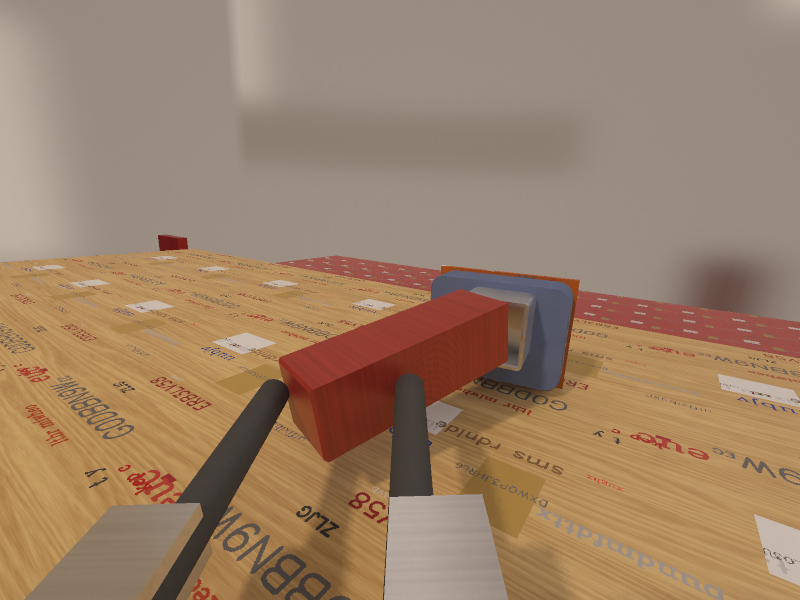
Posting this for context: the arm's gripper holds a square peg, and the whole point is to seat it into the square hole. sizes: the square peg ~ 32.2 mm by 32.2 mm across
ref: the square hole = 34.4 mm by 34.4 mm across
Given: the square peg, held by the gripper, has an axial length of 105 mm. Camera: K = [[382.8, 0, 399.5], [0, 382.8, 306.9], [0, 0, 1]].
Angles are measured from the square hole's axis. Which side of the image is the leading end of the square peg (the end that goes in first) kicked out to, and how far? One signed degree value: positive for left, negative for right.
-27°
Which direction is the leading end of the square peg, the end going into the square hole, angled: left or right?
right
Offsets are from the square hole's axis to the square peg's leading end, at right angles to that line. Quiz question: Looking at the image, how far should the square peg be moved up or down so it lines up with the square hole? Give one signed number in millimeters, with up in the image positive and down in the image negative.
-10.3 mm
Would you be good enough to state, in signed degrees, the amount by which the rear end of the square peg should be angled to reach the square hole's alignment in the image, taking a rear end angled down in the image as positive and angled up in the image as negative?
-9°
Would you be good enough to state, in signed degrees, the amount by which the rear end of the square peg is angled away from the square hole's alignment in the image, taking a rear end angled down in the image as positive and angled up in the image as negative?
+9°
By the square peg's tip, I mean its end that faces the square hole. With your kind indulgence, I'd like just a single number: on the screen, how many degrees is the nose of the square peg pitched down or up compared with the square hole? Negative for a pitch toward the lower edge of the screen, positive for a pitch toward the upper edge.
+9°
